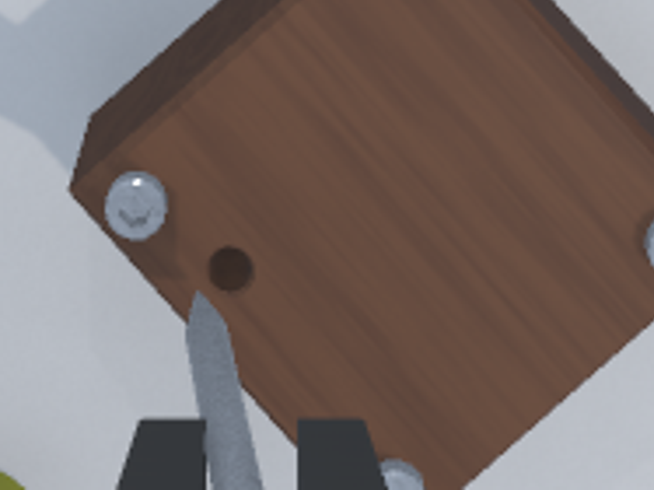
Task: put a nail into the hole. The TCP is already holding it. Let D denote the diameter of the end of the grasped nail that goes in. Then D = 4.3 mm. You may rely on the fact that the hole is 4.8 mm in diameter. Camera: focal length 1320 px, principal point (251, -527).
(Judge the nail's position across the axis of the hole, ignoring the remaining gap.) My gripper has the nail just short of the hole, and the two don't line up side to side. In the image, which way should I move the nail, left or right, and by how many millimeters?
Right, 3.1 mm
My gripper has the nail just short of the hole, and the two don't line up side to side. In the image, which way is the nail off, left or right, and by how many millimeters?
Left, 3.1 mm
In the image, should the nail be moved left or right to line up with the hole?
Right
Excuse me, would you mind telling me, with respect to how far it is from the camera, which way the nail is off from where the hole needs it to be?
Too far from the camera
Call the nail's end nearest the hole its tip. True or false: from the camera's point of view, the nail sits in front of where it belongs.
False
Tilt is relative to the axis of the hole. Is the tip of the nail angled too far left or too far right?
Too far left
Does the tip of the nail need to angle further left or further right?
Further right
